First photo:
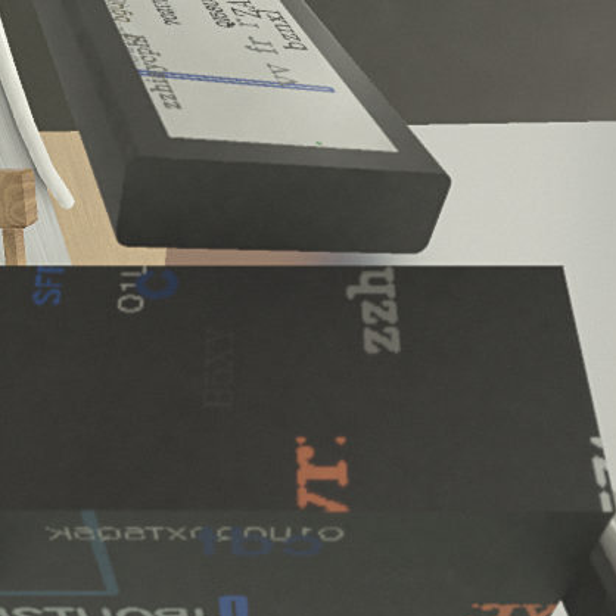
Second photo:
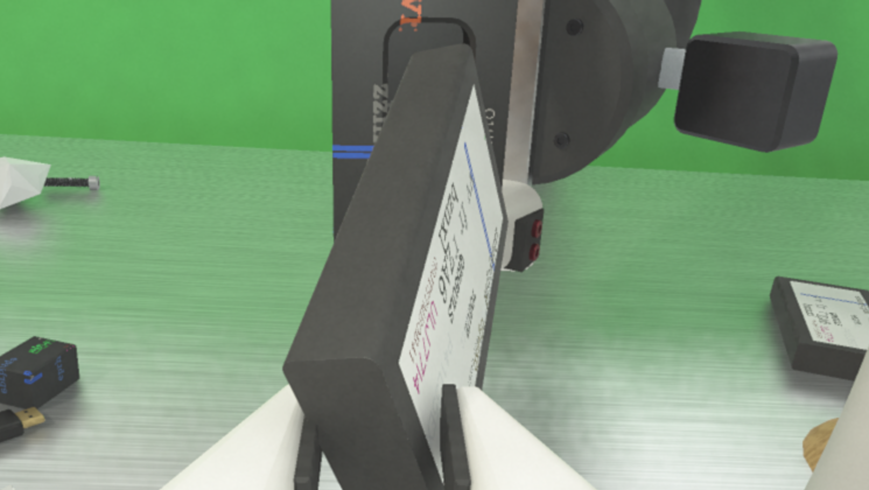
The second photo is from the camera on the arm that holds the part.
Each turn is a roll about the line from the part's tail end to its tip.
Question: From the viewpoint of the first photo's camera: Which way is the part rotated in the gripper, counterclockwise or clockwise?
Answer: clockwise
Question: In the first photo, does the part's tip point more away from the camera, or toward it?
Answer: toward
